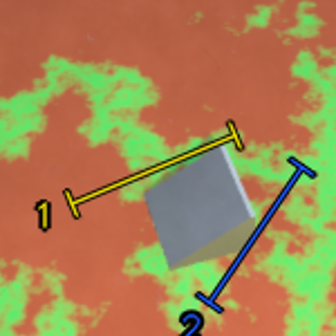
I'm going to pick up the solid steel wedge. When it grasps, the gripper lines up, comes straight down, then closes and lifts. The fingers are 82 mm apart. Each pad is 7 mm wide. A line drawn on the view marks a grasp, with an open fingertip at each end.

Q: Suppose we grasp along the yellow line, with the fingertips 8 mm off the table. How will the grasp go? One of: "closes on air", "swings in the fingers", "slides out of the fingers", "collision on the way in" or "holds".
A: closes on air
